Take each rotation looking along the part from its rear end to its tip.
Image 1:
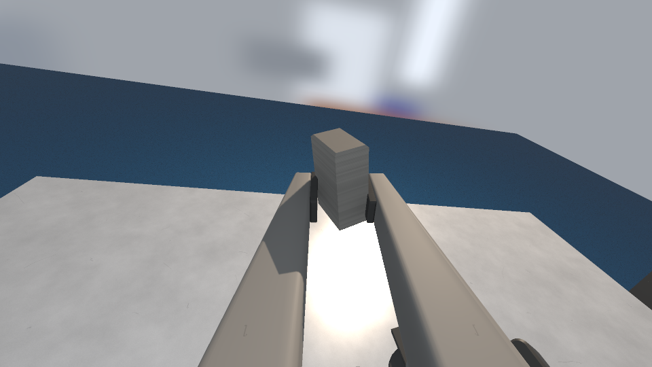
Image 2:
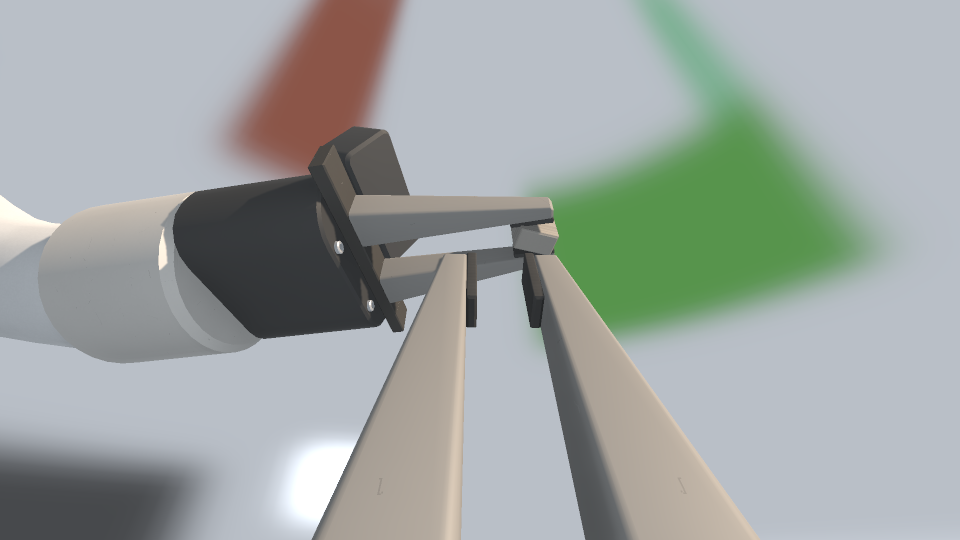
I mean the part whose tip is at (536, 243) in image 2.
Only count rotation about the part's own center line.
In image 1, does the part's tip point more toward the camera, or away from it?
Away
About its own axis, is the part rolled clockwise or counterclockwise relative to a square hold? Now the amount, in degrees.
24° counterclockwise
